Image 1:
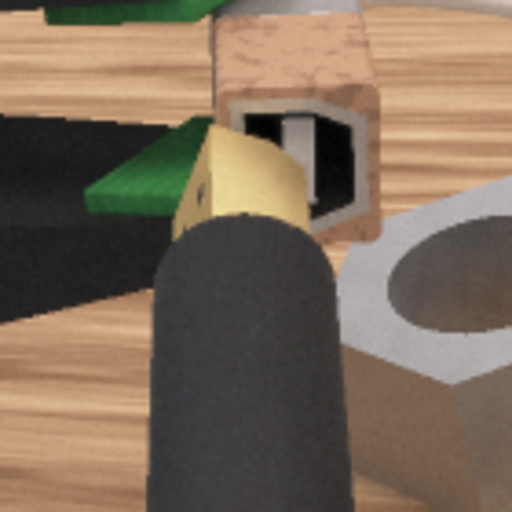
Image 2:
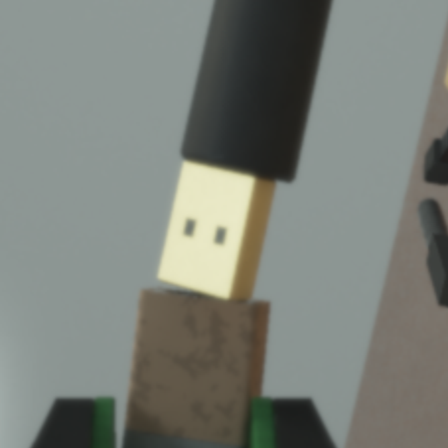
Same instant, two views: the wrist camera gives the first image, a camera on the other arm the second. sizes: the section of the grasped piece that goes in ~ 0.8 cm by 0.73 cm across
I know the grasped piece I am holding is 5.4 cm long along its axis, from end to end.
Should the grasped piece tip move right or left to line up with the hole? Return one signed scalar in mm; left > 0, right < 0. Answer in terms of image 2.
0.3
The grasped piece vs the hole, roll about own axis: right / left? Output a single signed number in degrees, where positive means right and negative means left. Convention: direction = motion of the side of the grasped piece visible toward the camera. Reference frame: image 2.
-20
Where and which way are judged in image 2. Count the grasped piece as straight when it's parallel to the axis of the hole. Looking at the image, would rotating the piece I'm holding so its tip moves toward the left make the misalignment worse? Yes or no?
Yes
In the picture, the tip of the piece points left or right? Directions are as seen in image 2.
left
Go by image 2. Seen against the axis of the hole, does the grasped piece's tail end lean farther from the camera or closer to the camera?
Closer
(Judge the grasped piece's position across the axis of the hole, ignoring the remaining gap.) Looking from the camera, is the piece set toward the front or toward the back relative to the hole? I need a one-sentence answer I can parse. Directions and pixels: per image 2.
It is set toward the front.
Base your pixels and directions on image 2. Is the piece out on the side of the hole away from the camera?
No
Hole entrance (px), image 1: [299, 166]
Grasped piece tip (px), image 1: [242, 184]
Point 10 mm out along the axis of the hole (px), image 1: [308, 233]
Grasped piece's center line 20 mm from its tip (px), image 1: [246, 360]
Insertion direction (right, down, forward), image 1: [-0.03, -0.25, 0.97]
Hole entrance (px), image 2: [207, 295]
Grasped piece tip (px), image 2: [210, 291]
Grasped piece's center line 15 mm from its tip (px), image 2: [242, 141]
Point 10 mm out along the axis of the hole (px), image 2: [217, 195]
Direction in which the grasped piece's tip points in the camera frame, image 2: [-0.22, 0.96, -0.17]
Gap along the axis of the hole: 0.6 mm
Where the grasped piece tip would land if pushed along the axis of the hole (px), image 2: [209, 298]
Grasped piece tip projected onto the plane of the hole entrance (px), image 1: [241, 180]
